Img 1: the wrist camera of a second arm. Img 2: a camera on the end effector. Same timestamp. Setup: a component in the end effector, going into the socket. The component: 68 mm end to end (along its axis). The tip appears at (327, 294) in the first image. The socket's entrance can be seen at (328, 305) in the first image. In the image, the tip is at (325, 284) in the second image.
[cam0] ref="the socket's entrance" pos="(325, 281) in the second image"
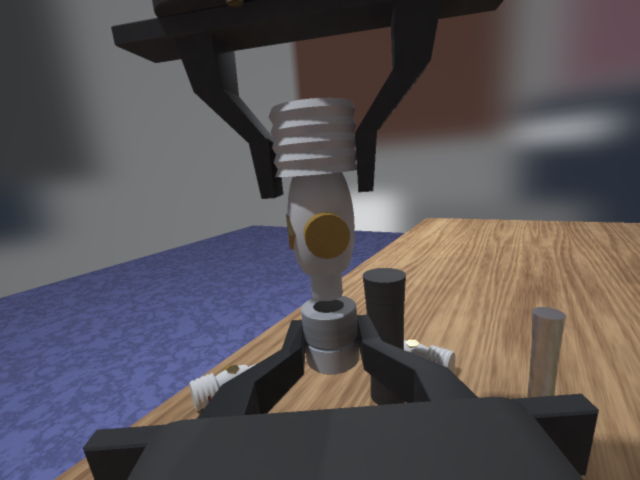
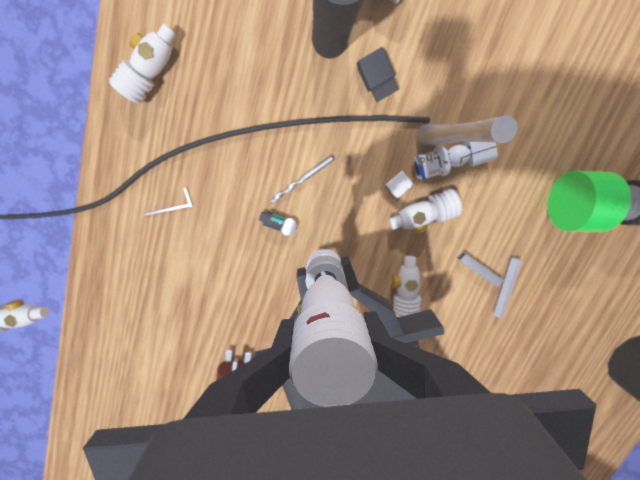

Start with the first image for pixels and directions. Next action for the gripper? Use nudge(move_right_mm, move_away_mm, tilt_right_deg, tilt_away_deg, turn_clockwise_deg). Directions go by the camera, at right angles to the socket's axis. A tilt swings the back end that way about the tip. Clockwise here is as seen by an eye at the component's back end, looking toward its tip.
nudge(0.0, 0.0, 0, 0, 0)
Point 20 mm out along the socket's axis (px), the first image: (324, 256)
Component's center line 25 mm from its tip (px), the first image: (322, 231)
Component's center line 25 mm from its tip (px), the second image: (327, 308)
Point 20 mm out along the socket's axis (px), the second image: (327, 298)
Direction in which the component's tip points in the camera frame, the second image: [-0.02, -0.29, 0.96]
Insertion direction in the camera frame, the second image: [-0.02, -0.29, 0.96]
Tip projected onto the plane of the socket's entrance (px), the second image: (325, 281)
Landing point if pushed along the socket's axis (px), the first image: (328, 305)

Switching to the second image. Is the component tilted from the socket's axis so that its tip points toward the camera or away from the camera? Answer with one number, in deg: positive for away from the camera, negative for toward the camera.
0.0

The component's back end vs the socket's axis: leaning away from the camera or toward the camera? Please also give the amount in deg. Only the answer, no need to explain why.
0.0°
